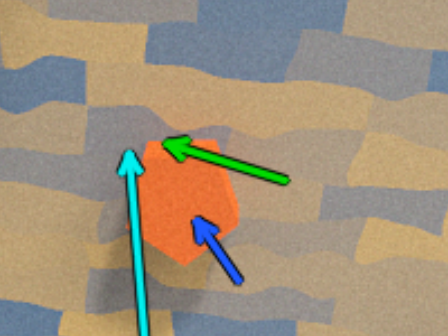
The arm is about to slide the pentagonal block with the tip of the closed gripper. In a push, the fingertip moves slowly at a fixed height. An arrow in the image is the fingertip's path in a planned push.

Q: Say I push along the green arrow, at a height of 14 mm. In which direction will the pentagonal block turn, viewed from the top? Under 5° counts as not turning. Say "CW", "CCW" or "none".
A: CCW
